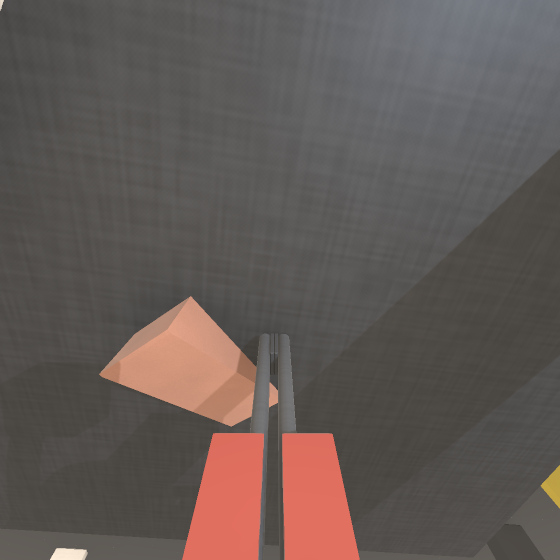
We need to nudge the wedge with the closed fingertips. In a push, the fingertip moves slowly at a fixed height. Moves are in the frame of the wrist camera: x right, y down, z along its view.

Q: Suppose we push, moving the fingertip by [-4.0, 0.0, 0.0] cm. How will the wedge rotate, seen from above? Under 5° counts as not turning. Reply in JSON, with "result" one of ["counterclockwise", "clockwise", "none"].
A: {"result": "counterclockwise"}
